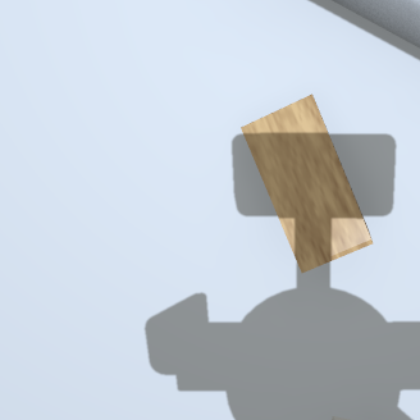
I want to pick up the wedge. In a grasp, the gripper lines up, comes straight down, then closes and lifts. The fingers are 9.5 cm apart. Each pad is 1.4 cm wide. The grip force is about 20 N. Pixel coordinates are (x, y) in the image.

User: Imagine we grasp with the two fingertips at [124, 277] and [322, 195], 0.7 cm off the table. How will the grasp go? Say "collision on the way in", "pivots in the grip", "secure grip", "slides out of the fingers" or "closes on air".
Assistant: collision on the way in
